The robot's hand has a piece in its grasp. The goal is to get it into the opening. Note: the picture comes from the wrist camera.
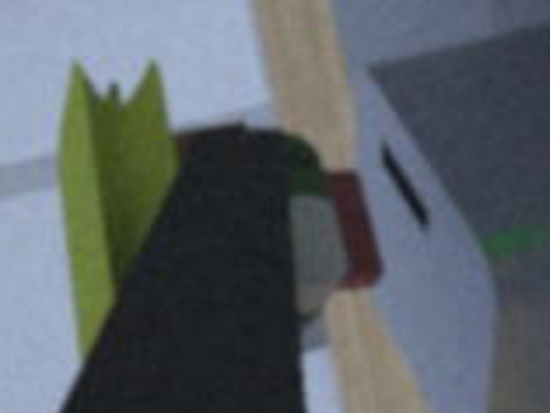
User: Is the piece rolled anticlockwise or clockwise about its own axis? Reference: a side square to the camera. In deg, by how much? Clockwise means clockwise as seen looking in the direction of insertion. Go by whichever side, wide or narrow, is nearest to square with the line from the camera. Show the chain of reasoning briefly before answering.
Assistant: Across its tip, its midline runs from [353, 178] to [380, 279]
Square to the camera, that would run from [363, 170] to [369, 286]
So it's rolled about 29° anticlockwise
Answer: Anticlockwise, 29 deg
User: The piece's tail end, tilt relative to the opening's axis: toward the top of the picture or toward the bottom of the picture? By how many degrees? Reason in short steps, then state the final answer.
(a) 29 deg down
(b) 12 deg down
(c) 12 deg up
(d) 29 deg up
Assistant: Tip at [366, 227]
30 mm back along its center line: [153, 239]
If it were straight, that would be at [155, 285]
The difference has a component of 45.4 px toward the top of the picture
At about 7.62 px/mm, that's 45.4 / 7.62 = 6.0 mm
Its tail end leans asin(6.0 / 30) = 12° that way, so its tip points toward the bottom of the picture
Answer: c
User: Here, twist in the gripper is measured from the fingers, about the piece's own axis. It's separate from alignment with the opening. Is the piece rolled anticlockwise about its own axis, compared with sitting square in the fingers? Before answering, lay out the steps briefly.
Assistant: Across its tip, its midline runs from [353, 178] to [380, 279]
Square in the fingers, that would run from [348, 191] to [385, 266]
So it's rolled about 20° clockwise
Answer: No
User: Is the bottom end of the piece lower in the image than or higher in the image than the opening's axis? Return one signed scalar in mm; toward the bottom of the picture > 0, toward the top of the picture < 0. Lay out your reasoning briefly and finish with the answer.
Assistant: Tip at [366, 227], opening at [403, 185]
Gap along the axis ≈ 7.0 mm
Pushed straight in, it lands at [412, 215]
Its miss has a component of 30.5 px toward the bottom of the picture
Scale that way ≈ 7.1 px/mm
Offset = 30.5 / 7.1 = 4.3 mm
Answer: 4.3
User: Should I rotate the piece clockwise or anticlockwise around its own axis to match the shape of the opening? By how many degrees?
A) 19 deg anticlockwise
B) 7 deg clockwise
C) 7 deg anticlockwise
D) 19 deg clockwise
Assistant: A
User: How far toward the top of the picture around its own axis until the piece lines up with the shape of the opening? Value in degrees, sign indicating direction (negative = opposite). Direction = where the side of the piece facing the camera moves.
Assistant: 19
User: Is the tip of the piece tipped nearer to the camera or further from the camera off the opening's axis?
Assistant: Further
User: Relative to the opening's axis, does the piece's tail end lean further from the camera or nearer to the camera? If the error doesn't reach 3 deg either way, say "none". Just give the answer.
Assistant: Nearer
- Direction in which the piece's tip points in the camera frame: [0.93, -0.02, 0.37]
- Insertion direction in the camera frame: [0.94, -0.24, 0.26]
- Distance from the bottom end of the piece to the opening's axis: 4.3 mm
